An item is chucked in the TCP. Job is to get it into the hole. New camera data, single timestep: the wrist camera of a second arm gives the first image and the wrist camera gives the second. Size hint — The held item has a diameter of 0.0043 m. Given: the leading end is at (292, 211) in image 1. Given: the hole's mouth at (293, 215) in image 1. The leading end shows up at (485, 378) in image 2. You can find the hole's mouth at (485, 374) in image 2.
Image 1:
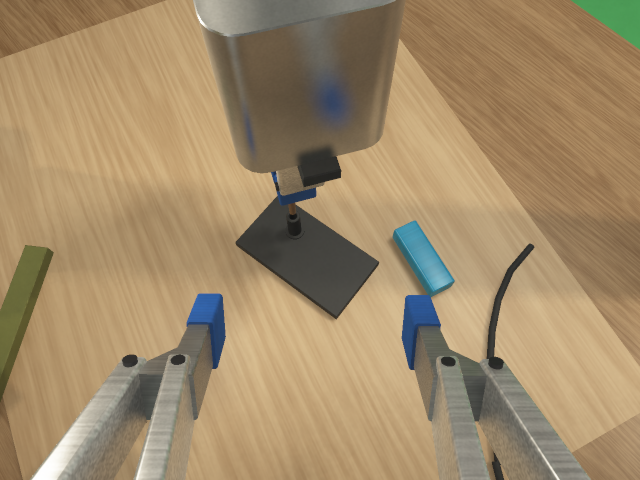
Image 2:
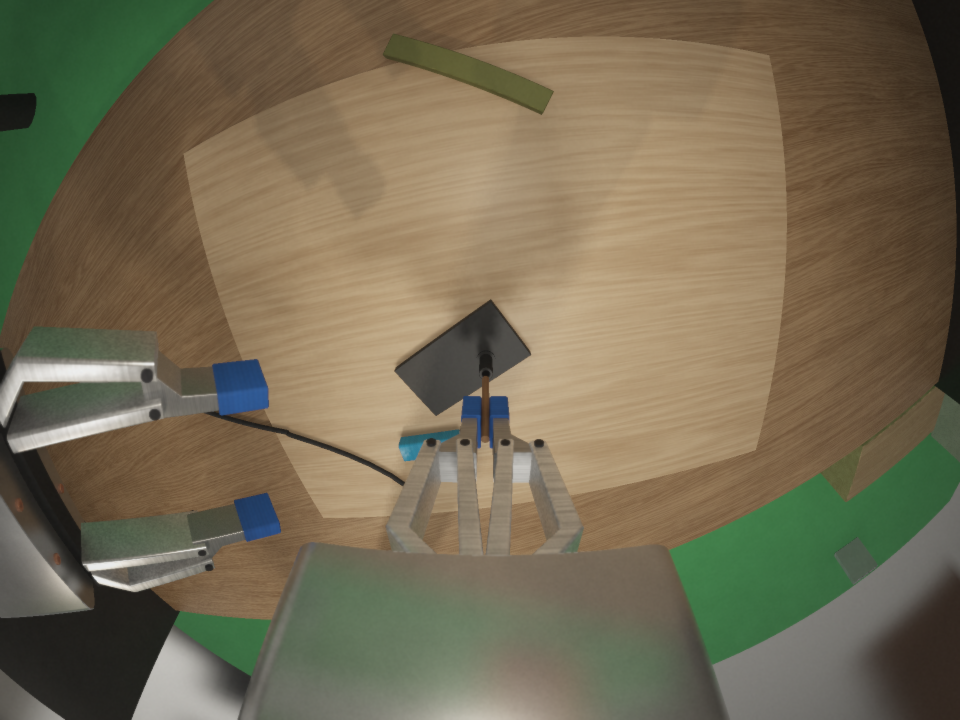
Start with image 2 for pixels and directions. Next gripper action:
It's lined up and straight, so push it straight in.
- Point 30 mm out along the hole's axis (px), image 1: (290, 193)
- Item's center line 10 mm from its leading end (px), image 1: (291, 204)
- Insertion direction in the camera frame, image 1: [0.01, 0.40, 0.91]
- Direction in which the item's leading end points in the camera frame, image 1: [0.01, 0.40, 0.92]
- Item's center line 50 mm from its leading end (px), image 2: (485, 424)
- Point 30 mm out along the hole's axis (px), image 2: (485, 398)
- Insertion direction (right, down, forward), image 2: [-0.01, -0.42, 0.91]
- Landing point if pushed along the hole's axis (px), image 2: (485, 374)
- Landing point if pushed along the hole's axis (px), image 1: (293, 216)
